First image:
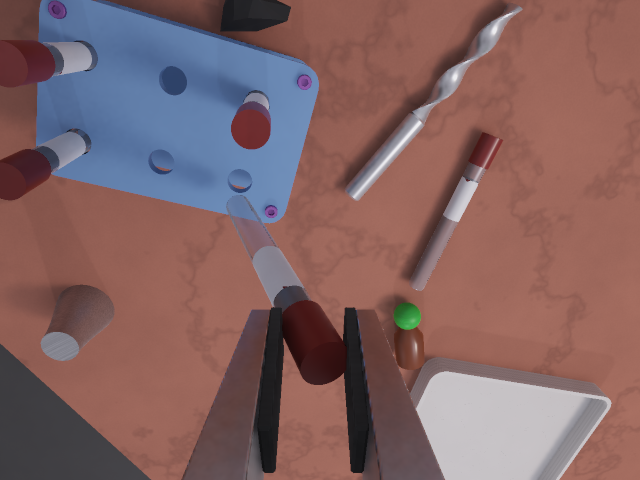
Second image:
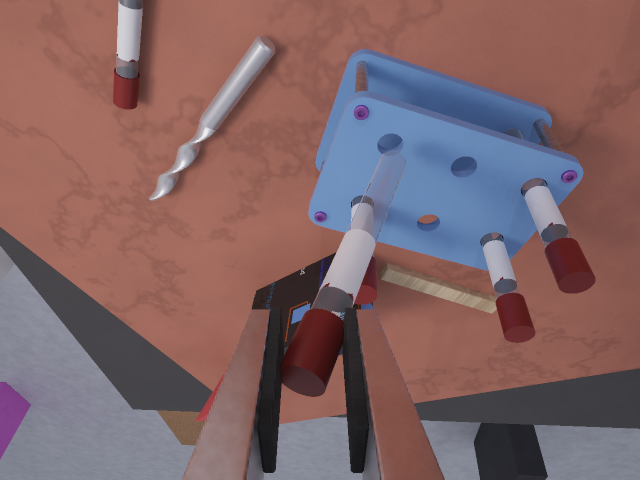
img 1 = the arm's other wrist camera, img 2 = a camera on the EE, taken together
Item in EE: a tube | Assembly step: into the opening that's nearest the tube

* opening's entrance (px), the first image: [239, 181]
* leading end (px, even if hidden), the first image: [237, 205]
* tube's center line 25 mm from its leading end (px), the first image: [253, 234]
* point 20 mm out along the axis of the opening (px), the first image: [235, 198]
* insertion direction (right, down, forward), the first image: [-0.08, -0.43, 0.90]
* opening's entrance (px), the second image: [390, 145]
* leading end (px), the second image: [393, 160]
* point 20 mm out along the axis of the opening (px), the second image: [392, 177]
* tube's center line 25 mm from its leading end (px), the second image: [375, 204]
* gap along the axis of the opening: 16 mm
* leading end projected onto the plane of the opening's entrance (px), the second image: [391, 135]
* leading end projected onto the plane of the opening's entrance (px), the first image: [240, 190]
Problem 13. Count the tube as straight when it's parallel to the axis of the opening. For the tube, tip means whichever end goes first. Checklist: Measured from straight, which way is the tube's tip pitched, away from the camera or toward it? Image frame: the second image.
The tip is pitched 4.4° away from the camera.
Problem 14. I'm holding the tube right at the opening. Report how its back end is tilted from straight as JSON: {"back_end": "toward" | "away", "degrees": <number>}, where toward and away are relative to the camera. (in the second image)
{"back_end": "toward", "degrees": 4.4}
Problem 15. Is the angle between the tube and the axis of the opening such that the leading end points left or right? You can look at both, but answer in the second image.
right
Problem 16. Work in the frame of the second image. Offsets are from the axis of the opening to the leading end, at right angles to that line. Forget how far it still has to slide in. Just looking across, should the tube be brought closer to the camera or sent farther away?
farther away
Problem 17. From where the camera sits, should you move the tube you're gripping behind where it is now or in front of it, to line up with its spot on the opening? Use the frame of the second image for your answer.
Behind
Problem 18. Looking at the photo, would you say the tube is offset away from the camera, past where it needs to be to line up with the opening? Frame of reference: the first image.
Yes
